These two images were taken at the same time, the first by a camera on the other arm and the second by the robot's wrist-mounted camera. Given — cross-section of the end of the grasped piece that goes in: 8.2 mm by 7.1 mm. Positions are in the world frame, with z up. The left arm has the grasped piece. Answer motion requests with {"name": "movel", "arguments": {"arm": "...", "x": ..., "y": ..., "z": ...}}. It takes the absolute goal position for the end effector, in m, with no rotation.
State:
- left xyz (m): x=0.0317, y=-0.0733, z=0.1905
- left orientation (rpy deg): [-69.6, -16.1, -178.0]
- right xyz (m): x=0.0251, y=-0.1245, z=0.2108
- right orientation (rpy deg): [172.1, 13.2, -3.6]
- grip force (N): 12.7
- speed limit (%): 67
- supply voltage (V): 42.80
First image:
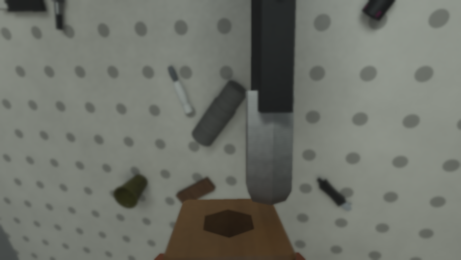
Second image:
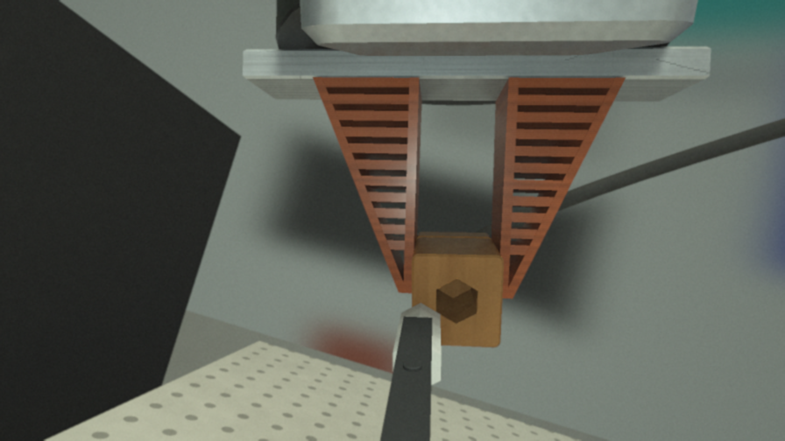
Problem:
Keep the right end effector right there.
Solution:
{"name": "movel", "arguments": {"arm": "right", "x": 0.0251, "y": -0.1245, "z": 0.2108}}
